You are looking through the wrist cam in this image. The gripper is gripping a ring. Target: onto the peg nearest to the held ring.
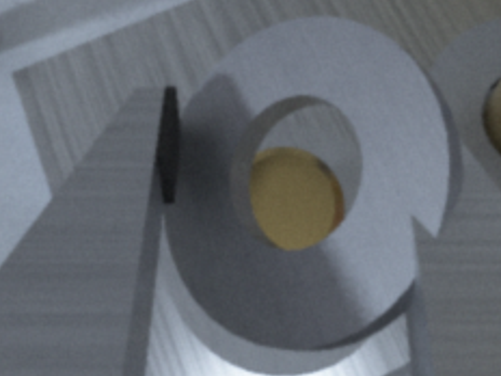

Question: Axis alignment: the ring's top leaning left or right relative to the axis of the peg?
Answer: Left
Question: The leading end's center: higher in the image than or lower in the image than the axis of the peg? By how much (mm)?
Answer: 1.0 mm higher
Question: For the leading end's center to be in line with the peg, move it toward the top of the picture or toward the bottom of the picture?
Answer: Down
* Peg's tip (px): [284, 204]
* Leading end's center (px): [311, 177]
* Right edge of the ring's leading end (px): [462, 157]
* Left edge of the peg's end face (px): [233, 204]
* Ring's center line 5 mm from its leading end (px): [297, 171]
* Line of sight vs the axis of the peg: 13°
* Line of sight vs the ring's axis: 31°
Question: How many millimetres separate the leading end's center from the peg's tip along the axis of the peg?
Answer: Can't tell exactly when looking along the axis: roughly 13 to 31 mm. A look from the side would help.
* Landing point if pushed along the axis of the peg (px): [309, 198]
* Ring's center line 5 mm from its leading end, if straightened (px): [312, 169]
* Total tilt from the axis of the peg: 31°
